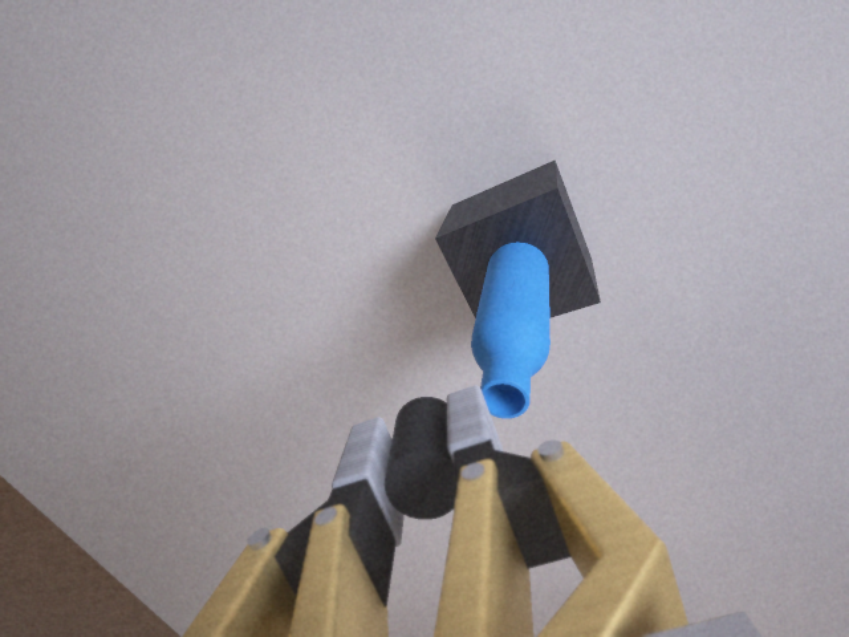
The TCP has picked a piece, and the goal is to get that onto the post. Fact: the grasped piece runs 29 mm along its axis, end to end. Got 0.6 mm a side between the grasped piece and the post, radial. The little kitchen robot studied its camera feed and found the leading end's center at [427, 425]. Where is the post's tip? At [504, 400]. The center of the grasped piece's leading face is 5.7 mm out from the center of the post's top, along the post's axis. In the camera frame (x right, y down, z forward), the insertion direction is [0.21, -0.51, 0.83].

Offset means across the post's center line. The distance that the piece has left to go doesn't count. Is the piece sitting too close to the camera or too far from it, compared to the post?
Too far
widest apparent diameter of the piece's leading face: 64 px
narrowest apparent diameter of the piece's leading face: 57 px
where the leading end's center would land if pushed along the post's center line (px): [431, 412]
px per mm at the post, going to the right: 3.5
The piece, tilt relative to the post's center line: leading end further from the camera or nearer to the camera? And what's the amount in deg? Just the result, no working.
16° further
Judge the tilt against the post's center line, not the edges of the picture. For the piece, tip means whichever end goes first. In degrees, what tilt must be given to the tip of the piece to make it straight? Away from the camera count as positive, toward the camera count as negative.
-16°
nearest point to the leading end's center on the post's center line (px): [502, 413]
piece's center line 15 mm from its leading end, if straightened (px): [416, 464]
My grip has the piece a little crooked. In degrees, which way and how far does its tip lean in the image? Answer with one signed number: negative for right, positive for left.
8°
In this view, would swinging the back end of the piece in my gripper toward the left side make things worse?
No
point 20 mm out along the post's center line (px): [498, 451]
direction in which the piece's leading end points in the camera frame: [0.03, -0.28, 0.96]
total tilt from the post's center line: 18°
